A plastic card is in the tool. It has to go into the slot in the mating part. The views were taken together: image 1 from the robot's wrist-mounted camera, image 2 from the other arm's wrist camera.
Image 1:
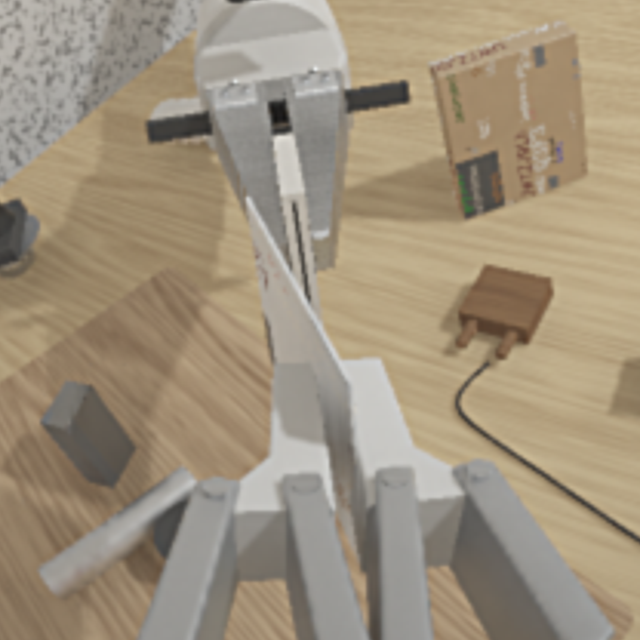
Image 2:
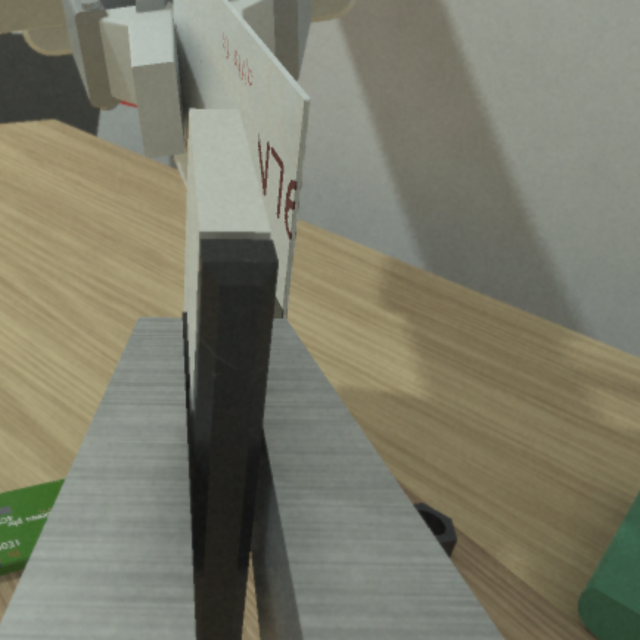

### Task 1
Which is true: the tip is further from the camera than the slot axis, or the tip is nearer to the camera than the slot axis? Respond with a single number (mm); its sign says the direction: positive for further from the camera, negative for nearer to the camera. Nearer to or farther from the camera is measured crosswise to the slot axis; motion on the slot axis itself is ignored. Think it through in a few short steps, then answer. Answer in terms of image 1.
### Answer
Image 1: tip at (260, 283), slot at (305, 281)
Image 2: tip at (290, 267), slot at (205, 301)
Let g be the gap along the axis, d the offset away from image 1's camera, and s the offset to the right in image 1
s ≈ -12.9 mm
In image 1 it looks -1.3 mm out along the axis: 0.61 g + 0.79 d + 0.04 s = -1.3
In image 2 it looks 4.1 mm out along the axis: 0.53 g - 0.84 d + 0.06 s = 4.1
Solving: g = 3.4 mm, d = -3.6 mm
=> -3.6
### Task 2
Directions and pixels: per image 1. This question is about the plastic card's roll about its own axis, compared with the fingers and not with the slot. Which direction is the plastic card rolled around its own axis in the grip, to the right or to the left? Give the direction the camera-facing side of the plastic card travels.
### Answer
Left
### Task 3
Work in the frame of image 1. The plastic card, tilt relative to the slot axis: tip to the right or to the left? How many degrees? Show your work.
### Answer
Tip at (260, 283)
50 mm back along its center line: (308, 385)
If it were straight, that would be at (269, 412)
The difference has a component of 41.6 px to the right
At about 4.39 px/mm, that's 41.6 / 4.39 = 9.5 mm
Its tail end leans asin(9.5 / 50) = 11° that way, so its tip points to the left
=> Left, 11°
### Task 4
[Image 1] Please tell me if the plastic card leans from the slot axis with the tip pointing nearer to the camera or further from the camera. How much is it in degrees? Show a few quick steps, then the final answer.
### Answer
If it were straight, the plastic card would be seen about 37° from end-on
It's seen about 31° from end-on
Its tail end leans 37 - 31 = 6° nearer to the camera, so its tip points further from the camera
=> Further, 6°
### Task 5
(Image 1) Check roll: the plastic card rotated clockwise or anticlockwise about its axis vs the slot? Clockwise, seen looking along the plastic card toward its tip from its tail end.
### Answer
Clockwise
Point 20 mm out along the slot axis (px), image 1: (312, 325)
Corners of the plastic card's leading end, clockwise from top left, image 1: (246, 202), (249, 201), (272, 355), (269, 356)
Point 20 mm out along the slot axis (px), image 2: (200, 240)
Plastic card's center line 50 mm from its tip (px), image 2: (210, 123)
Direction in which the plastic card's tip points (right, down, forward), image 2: [0.17, 0.59, -0.79]
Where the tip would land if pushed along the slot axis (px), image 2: (293, 278)
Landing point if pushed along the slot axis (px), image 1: (259, 276)
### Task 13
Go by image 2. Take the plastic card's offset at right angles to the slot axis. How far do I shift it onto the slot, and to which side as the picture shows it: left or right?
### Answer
13.4 mm to the left
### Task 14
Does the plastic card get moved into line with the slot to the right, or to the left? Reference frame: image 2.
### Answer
left
